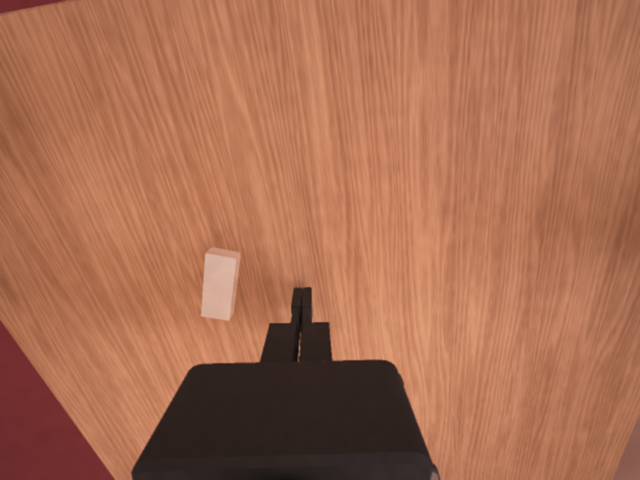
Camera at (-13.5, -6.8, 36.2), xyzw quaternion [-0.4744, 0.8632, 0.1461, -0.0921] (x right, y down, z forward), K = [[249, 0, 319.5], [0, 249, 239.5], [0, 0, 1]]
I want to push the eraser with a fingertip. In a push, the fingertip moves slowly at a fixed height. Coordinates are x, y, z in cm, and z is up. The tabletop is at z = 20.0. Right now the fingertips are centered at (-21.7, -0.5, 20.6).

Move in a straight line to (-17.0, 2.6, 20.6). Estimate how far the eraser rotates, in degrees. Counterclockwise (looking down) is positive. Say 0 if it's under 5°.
16
